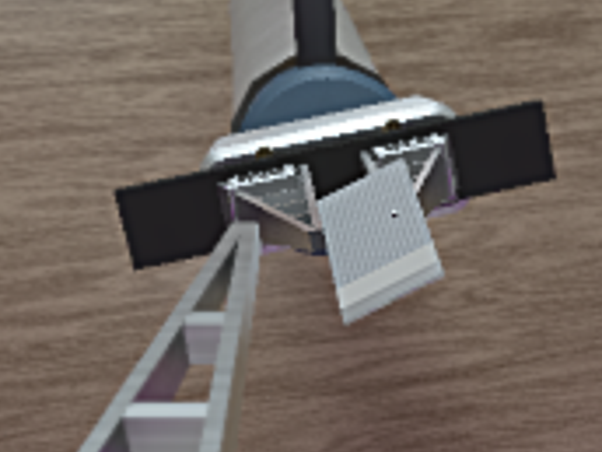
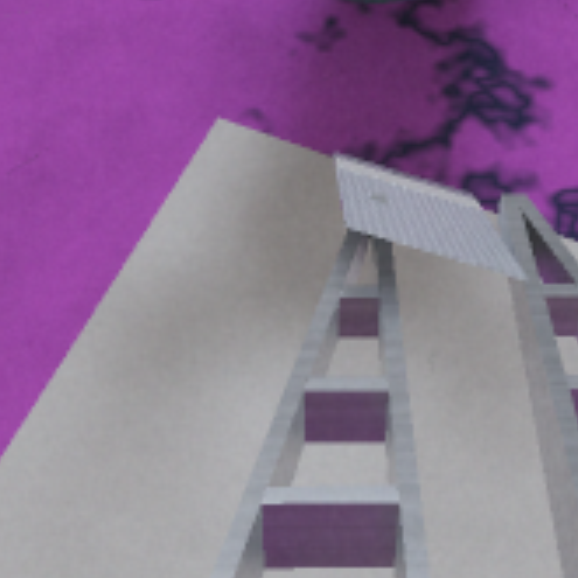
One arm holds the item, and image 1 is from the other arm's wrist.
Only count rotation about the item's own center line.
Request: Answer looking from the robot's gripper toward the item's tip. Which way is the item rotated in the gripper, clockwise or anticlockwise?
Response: clockwise

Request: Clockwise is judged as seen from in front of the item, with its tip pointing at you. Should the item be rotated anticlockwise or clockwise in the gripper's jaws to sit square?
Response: clockwise

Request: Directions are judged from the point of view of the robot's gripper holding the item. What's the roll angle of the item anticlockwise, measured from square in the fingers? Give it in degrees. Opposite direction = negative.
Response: -18

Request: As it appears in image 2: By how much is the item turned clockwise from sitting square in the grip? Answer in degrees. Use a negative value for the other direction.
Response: 18
